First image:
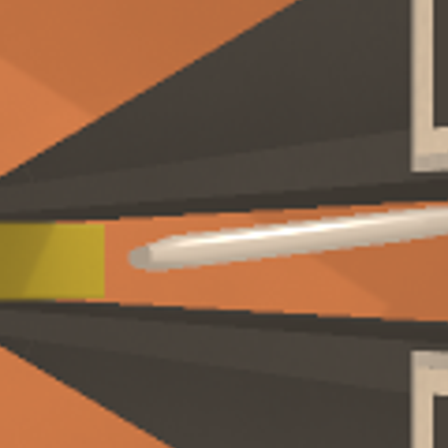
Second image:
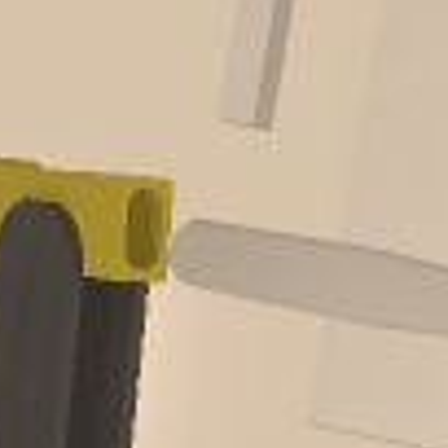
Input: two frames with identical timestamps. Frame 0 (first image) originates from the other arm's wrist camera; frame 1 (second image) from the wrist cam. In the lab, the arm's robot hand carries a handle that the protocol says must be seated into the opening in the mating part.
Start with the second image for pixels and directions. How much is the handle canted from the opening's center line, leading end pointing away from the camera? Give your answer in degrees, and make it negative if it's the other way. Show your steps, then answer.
Leading end at [177, 248]
50 mm back along its center line: [398, 292]
If it were straight, that would be at [429, 277]
The difference has a component of 28.1 px toward the camera
At about 5.63 px/mm, that's 28.1 / 5.63 = 5.0 mm
Its tail end leans asin(5.0 / 50) = 6° that way, so its leading end points away from the camera
So: 6
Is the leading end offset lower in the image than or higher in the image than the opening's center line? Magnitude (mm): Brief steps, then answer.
Leading end at [177, 248], opening at [144, 229]
Gap along the axis ≈ 9.1 mm
Pushed straight in, it lands at [139, 244]
Its miss has a component of 15.5 px down in the image
Scale that way ≈ 6.78 px/mm
Offset = 15.5 / 6.78 = 2.3 mm
So: 2.3 mm lower
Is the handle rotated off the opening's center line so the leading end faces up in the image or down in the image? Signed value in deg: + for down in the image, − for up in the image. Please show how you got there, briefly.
Leading end at [177, 248]
50 mm back along its center line: [398, 292]
If it were straight, that would be at [429, 277]
The difference has a component of 18.5 px down in the image
At about 8.17 px/mm, that's 18.5 / 8.17 = 2.3 mm
Its tail end leans asin(2.3 / 50) = 3° that way, so its leading end points up in the image
So: -3
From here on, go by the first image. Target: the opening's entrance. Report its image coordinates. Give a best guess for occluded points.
[73, 261]
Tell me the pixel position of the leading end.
[139, 256]
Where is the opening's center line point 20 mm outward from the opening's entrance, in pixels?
[195, 261]
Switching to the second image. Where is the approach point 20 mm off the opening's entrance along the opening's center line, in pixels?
[231, 238]
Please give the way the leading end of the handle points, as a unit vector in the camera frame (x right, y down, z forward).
[-0.66, -0.17, 0.73]
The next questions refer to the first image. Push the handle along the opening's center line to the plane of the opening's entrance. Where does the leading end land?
[82, 256]
